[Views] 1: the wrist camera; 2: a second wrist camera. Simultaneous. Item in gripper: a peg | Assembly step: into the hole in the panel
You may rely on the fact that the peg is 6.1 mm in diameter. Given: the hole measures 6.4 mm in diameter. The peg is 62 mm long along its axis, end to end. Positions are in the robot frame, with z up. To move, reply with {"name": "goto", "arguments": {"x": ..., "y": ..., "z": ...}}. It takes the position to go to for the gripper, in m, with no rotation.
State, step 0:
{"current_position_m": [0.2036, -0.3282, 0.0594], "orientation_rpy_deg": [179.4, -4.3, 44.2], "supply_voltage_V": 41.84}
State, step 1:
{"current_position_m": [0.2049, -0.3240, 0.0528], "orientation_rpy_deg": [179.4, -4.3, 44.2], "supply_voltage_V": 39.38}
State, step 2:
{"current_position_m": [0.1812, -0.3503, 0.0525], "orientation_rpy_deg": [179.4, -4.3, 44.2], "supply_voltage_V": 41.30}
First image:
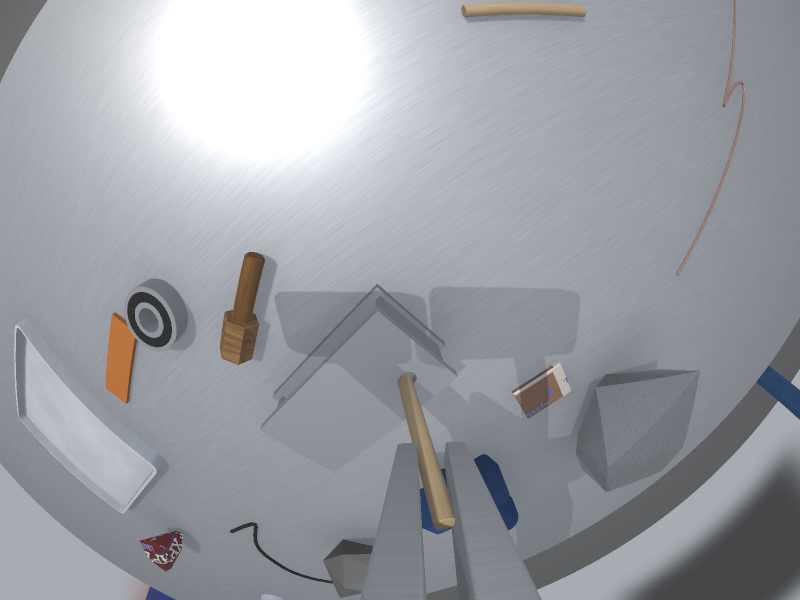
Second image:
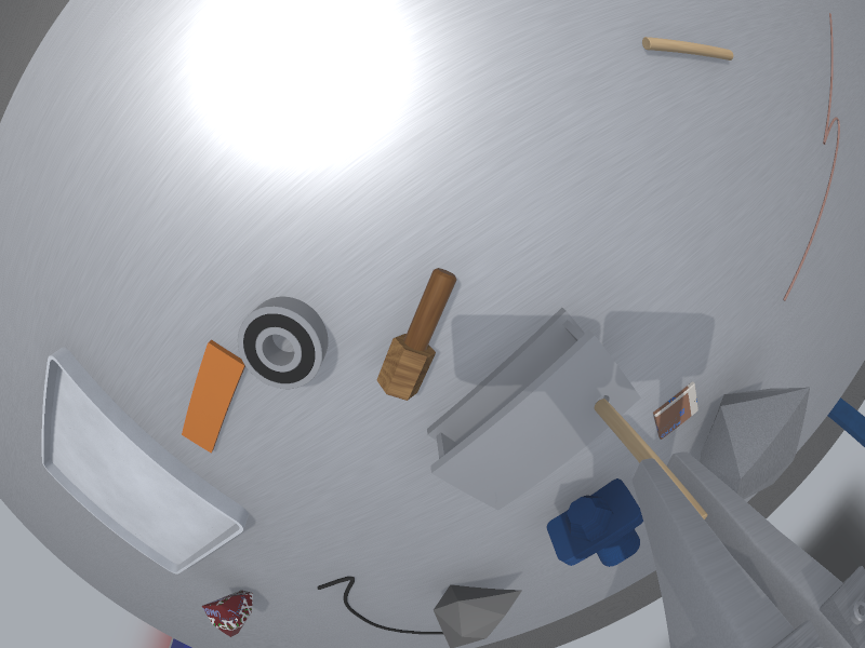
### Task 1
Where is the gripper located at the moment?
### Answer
[0.1812, -0.3503, 0.0525]

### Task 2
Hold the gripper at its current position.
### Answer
{"name": "goto", "arguments": {"x": 0.1812, "y": -0.3503, "z": 0.0525}}

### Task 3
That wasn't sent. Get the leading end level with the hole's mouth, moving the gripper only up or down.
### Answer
{"name": "goto", "arguments": {"x": 0.1812, "y": -0.3503, "z": 0.0518}}
